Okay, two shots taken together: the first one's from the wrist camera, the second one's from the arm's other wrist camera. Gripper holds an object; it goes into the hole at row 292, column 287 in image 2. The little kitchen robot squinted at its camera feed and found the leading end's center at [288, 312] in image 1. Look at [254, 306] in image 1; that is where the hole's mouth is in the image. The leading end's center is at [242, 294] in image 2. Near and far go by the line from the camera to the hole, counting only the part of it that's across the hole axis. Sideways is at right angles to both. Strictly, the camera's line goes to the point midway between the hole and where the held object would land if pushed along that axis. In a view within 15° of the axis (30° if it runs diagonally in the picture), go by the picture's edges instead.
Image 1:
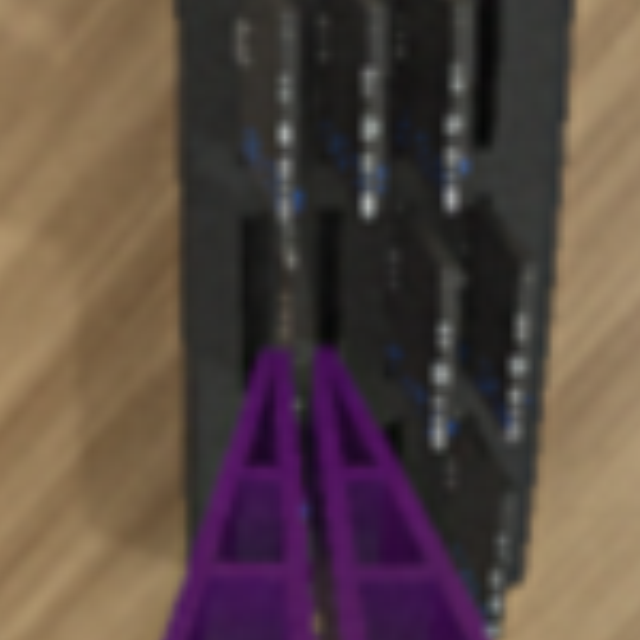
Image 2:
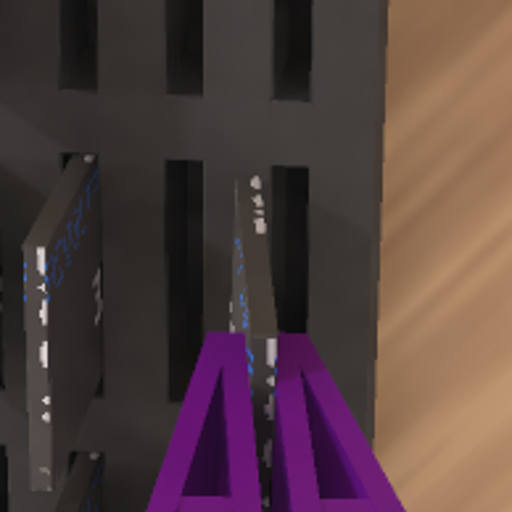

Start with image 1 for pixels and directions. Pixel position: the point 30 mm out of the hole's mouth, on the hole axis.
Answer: [306, 422]
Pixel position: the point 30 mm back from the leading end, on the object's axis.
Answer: [299, 431]
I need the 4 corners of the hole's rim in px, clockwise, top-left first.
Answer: [241, 215], [268, 213], [267, 392], [242, 394]
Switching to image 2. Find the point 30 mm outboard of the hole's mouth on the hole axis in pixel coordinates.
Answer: [246, 451]
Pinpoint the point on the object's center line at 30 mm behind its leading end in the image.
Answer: [258, 459]
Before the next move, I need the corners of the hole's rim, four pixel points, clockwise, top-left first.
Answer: [271, 166], [308, 168], [303, 412], [268, 409]
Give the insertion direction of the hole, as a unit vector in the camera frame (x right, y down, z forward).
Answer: [0.19, -0.35, 0.92]
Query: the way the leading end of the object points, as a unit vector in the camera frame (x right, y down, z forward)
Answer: [0.02, -0.36, 0.93]
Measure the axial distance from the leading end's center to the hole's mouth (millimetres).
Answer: 1.8 mm
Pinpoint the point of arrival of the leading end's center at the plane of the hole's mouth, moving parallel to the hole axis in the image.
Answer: [245, 285]
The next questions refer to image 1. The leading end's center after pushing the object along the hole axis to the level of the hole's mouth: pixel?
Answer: [285, 306]
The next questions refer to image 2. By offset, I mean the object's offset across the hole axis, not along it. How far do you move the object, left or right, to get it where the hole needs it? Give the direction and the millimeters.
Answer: 4.0 mm right
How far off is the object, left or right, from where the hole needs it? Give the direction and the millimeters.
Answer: 4.0 mm left
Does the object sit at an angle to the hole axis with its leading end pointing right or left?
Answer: left
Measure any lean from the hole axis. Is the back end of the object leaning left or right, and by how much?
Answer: Right, 10°
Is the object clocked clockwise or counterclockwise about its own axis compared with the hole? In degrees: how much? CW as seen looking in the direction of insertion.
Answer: clockwise, 1°
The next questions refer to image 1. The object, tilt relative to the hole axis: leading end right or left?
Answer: right
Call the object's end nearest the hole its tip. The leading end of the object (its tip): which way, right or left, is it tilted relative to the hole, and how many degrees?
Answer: Right, 9°
